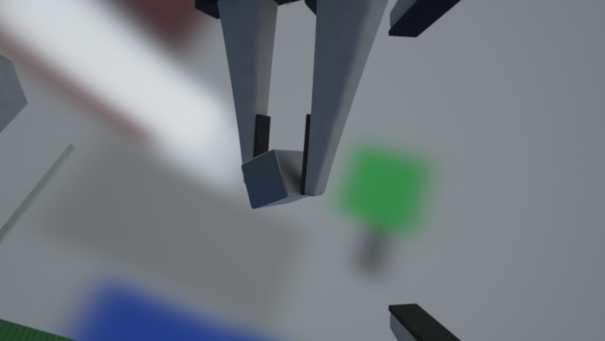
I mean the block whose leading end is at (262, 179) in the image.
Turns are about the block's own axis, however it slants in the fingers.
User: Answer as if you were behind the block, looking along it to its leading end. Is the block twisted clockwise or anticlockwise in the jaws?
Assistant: Clockwise
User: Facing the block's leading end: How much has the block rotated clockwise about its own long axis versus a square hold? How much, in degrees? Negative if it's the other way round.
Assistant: -23.9
